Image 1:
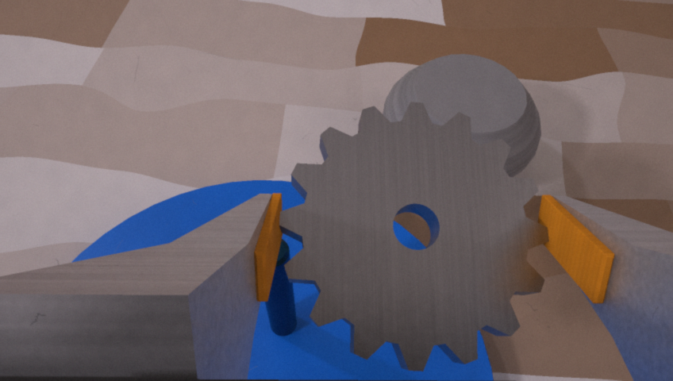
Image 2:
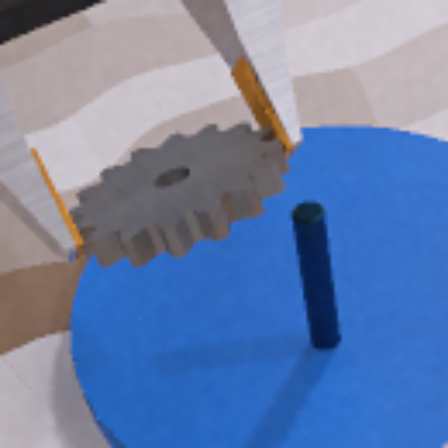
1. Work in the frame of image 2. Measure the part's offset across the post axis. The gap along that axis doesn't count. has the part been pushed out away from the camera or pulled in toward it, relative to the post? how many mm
pulled in toward the camera, 7.8 mm
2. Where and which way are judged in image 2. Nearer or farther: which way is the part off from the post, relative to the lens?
Nearer
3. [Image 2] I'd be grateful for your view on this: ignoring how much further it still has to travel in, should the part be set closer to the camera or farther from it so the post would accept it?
farther
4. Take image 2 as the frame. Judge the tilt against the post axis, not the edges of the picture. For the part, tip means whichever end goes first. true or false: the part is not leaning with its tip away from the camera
true
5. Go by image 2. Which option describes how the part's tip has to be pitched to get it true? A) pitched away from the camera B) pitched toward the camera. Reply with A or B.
A
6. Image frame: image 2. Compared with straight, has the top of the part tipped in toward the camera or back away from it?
It has tipped 17 degrees back away from the camera.
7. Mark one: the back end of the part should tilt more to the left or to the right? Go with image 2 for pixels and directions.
right
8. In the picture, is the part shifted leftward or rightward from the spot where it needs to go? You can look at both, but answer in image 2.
It's shifted leftward.
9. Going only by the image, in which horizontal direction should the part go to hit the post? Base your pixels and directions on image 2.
Rightward
